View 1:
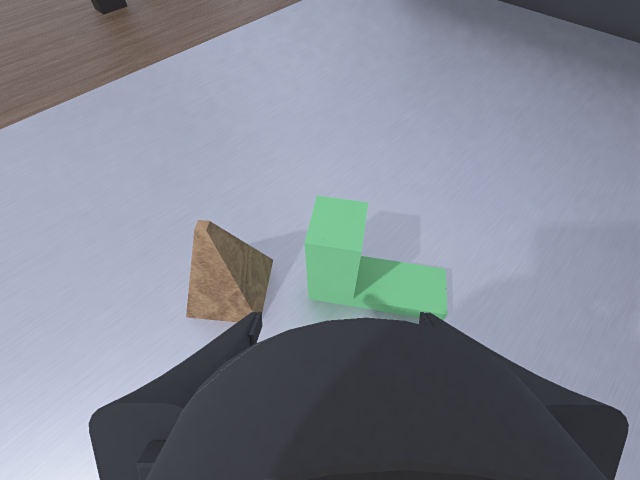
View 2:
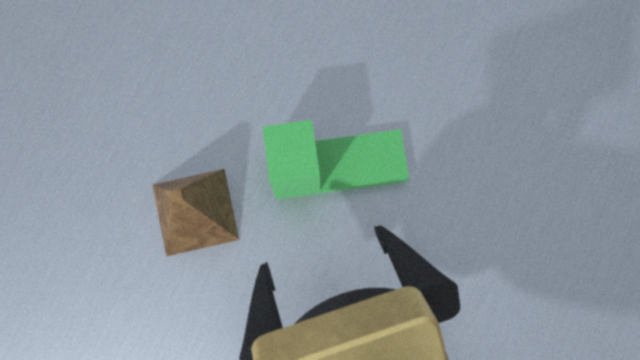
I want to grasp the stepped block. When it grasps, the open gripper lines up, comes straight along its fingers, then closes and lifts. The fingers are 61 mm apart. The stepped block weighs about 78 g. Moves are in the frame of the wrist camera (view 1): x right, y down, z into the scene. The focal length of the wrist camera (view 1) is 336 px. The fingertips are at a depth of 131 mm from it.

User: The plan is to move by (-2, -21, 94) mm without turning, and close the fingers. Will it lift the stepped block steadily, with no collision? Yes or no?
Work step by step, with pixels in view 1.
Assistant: Open fingertips: (282, 253) and (374, 254)
Their height above the table: 19 mm
Way in: clear.
The fingers overlap it by 40 mm from their tips.
Width at the pads: 31 mm
Once gripped, the pads press on it head-on.
Weight: about 78 g
Center of mass: (352, 263)
The pads can hold that.
Answer: Yes
